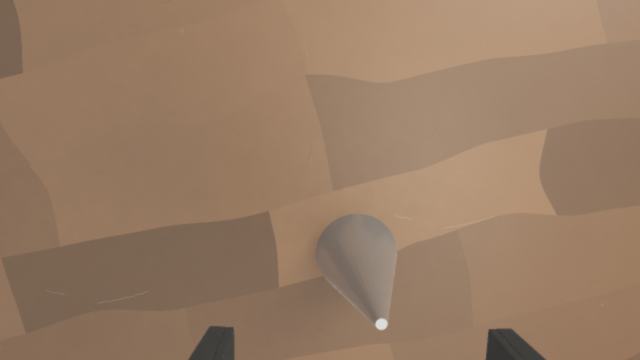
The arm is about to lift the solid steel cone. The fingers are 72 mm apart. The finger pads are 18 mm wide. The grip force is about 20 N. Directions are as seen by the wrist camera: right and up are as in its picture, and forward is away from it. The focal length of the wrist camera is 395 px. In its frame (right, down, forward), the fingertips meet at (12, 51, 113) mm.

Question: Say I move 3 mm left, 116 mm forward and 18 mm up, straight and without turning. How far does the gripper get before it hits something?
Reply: About 90 mm

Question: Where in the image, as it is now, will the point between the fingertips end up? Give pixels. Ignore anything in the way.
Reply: (334, 235)

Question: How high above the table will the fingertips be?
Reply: -29 mm

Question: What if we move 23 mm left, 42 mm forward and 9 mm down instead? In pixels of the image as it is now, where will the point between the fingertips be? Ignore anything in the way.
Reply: (291, 331)
